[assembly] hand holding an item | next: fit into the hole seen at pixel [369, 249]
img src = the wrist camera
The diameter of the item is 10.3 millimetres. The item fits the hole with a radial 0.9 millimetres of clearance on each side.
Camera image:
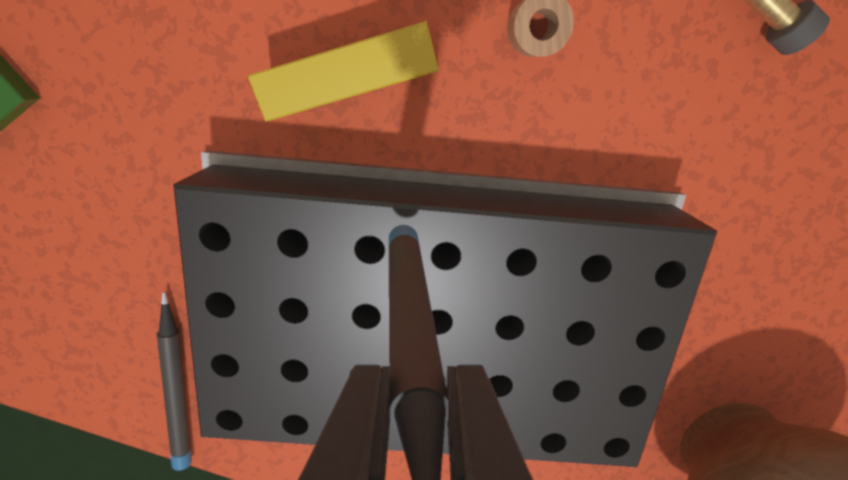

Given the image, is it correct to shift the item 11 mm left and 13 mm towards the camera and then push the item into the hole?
Not yet. That move goes the wrong way. Swing the item's tail end 4° left and 2° away from the camera, pivoting on its leading end. Shift the item 11 mm left and 13 mm away from the camera. Then push it straight in.
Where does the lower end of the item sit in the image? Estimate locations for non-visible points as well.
(403, 237)
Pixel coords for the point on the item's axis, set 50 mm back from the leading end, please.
(409, 307)
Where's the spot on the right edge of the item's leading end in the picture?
(414, 240)
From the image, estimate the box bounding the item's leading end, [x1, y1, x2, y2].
[391, 226, 415, 249]
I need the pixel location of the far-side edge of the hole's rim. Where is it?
(366, 263)
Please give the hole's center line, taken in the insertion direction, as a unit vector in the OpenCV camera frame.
[0.00, -0.36, 0.93]
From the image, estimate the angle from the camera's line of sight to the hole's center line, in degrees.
23°
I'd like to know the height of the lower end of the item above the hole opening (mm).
14 mm
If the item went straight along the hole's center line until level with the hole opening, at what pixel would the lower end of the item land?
(404, 224)
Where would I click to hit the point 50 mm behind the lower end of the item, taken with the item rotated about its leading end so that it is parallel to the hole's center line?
(394, 311)
